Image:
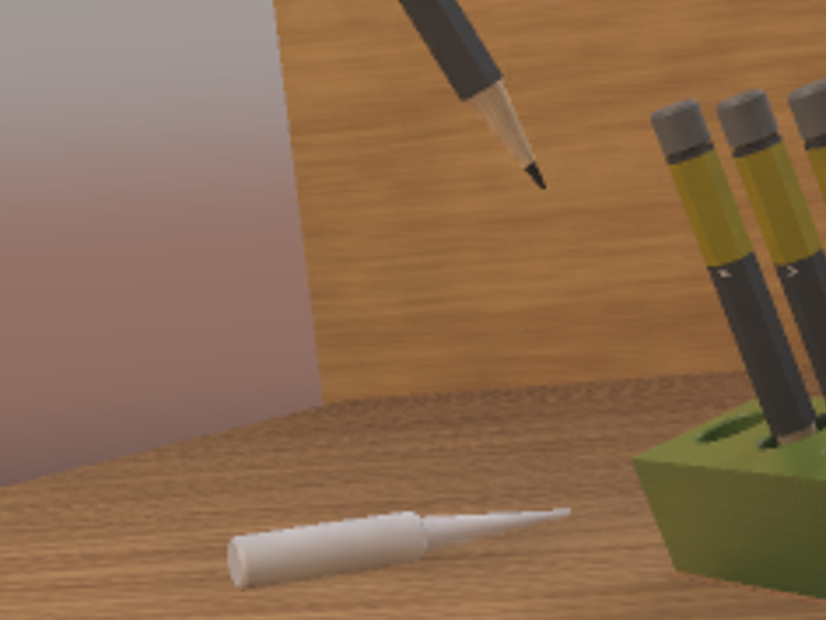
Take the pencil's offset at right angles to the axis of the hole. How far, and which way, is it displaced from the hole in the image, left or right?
20 mm left

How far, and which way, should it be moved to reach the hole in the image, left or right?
20 mm right

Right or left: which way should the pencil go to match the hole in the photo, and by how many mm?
Right, 20 mm

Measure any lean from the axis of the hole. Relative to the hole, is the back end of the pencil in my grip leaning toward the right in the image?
No

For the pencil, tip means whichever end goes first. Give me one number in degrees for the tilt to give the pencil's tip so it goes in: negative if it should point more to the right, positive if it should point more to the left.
+10°
